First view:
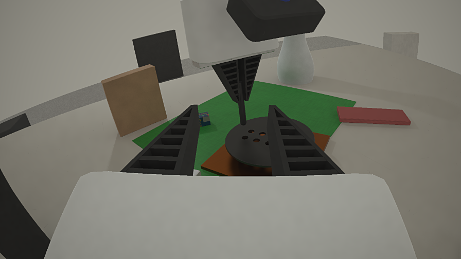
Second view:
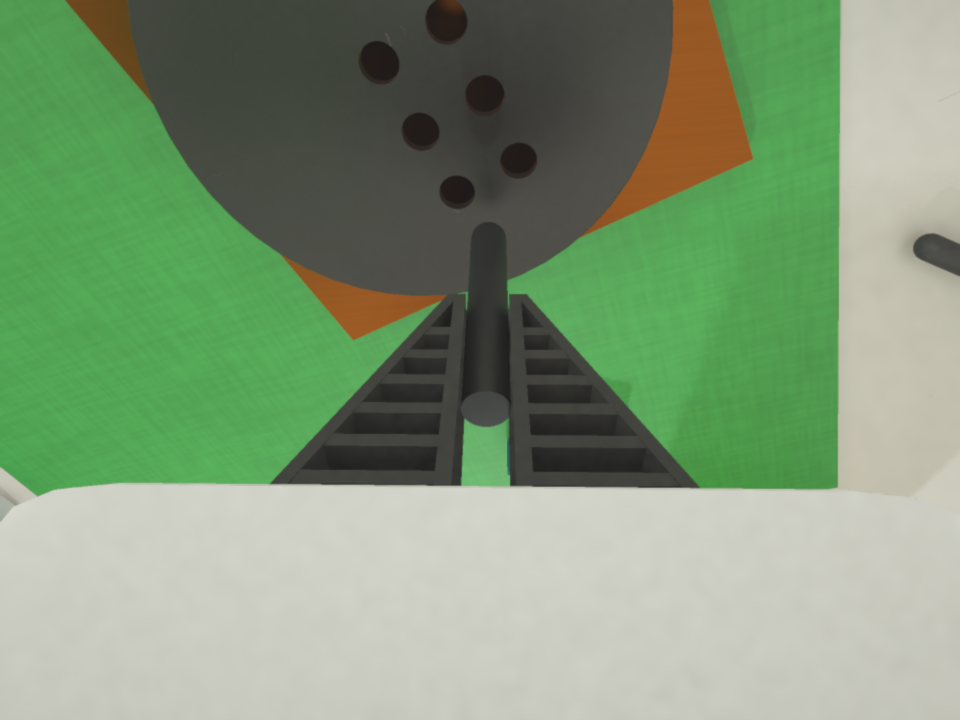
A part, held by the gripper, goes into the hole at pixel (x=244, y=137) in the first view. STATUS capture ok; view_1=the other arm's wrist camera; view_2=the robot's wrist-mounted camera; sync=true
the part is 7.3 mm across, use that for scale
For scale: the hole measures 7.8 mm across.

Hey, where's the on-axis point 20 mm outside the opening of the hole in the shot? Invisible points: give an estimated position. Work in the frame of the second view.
(521, 203)
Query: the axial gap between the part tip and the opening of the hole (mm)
9
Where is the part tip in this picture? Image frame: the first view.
(243, 125)
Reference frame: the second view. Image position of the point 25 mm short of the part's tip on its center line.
(487, 299)
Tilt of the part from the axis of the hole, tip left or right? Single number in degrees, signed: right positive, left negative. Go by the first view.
0
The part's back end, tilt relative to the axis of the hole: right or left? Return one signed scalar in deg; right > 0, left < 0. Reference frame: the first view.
0
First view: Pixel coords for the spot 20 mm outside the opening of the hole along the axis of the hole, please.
(243, 122)
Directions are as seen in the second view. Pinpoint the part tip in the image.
(488, 231)
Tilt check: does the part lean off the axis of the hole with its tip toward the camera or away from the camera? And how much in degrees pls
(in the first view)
0°
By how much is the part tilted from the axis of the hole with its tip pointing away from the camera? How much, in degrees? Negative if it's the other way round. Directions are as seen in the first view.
0
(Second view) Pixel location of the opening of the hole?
(518, 161)
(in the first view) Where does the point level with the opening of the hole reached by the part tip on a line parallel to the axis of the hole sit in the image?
(244, 131)
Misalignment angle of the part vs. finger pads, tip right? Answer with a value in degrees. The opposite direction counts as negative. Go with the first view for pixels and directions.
0
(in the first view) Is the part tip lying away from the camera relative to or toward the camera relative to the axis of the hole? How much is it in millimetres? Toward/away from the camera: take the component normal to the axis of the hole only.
13 mm away
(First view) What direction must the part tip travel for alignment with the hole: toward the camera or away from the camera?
toward
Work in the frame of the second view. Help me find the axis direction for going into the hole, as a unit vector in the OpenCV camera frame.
[0.02, -0.64, 0.77]
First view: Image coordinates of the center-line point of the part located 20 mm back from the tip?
(242, 109)
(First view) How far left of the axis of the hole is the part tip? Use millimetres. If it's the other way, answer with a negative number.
0
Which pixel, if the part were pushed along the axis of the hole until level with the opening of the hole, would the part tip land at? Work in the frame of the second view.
(489, 211)
